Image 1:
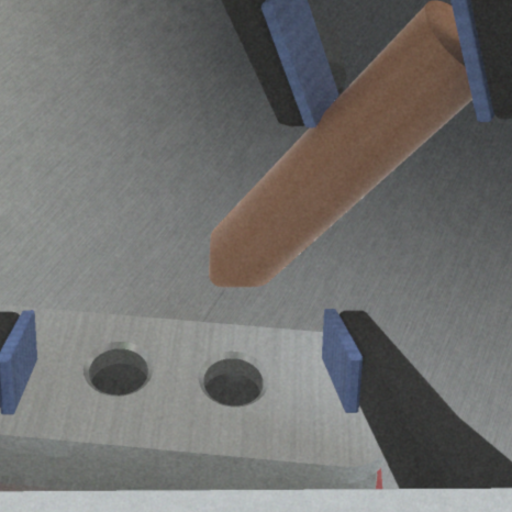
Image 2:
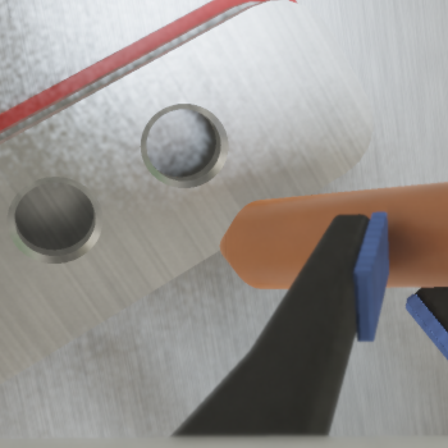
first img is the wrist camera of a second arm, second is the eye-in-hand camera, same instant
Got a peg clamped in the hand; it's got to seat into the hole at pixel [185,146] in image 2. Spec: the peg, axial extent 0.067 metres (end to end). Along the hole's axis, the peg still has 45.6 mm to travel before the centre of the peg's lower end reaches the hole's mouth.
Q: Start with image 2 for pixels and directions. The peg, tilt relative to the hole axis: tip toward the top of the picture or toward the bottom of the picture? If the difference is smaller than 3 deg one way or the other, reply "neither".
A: down
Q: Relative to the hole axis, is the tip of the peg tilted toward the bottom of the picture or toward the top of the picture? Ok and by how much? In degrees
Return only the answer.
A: down, 10 deg
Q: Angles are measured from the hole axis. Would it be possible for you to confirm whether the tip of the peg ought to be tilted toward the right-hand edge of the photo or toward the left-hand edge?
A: It ought to be tilted toward the right-hand edge.
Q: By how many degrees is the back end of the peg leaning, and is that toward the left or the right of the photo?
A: 28°, toward the right.
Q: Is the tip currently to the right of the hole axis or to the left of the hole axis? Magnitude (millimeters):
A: right, 0.5 mm
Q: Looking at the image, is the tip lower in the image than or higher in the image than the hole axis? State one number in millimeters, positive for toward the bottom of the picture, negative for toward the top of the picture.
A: +11.9
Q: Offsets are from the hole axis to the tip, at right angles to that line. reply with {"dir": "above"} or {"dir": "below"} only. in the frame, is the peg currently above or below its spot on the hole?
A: {"dir": "below"}
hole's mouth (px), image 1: [233, 378]
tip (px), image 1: [218, 277]
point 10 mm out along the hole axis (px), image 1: [236, 352]
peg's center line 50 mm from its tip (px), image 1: [385, 114]
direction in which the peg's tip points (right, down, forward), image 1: [-0.50, 0.50, 0.71]
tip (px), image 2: [230, 246]
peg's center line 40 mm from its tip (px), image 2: [404, 236]
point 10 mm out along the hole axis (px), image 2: [192, 151]
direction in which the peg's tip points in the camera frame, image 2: [-0.79, 0.06, 0.61]
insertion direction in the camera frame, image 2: [-0.41, -0.16, 0.90]
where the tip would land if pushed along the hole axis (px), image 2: [190, 202]
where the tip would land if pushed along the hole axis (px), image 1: [209, 411]
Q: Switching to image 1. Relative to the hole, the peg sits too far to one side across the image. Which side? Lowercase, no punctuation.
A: left
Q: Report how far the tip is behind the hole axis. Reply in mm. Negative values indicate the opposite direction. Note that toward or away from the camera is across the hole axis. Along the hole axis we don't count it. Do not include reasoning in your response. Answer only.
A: -10.7
